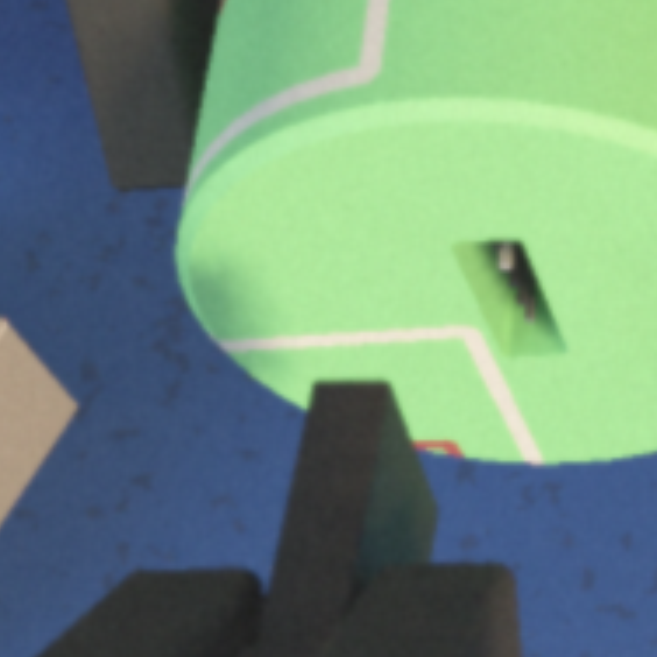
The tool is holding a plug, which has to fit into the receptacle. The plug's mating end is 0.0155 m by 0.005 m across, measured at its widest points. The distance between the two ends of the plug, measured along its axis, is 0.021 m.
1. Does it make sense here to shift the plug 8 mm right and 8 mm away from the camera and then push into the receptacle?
Not yet. Swing the plug's rear end 3° right and 5° away from the camera, pivoting on its leading end. Twist it 4° counterclockwise, as seen from its rear end. Then make that move, and guide it straight in.

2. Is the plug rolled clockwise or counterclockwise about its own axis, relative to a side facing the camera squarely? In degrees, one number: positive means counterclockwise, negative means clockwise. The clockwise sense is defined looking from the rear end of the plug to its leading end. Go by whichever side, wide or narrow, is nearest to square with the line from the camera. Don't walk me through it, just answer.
+19

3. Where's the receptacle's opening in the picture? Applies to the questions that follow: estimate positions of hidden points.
(512, 301)

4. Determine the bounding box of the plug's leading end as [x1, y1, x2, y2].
[311, 376, 441, 509]

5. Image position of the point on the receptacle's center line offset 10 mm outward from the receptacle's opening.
(503, 416)

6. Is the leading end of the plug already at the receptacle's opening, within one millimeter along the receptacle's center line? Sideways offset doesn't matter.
No

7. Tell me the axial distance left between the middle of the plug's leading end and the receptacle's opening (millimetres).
18 mm

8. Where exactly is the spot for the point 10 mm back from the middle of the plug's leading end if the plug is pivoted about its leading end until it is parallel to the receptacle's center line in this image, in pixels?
(363, 585)

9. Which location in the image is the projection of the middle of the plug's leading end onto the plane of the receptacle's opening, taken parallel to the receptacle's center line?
(404, 228)
